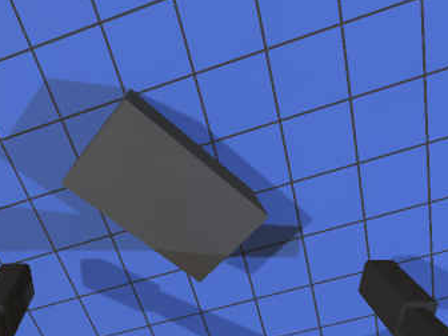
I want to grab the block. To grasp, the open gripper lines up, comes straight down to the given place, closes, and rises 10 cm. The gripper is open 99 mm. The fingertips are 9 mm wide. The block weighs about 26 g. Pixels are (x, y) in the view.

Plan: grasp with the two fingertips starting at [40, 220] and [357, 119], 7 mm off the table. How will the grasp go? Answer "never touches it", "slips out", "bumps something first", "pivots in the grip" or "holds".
holds
